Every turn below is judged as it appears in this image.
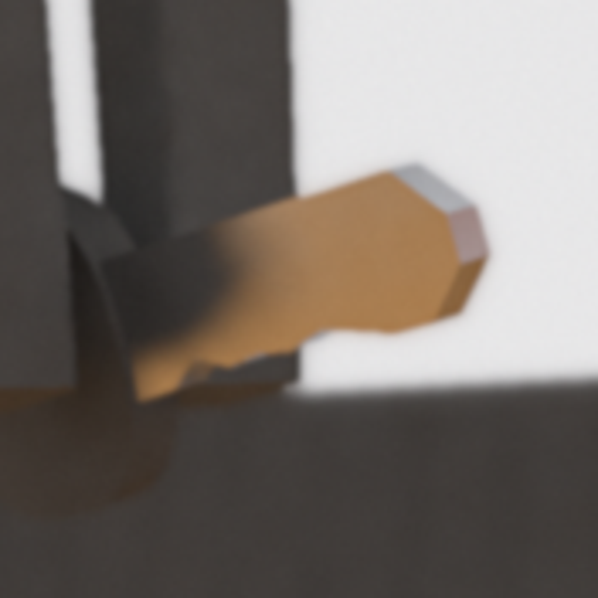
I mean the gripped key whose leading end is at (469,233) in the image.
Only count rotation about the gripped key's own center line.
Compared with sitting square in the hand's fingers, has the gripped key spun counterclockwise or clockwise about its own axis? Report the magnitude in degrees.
counterclockwise, 15°
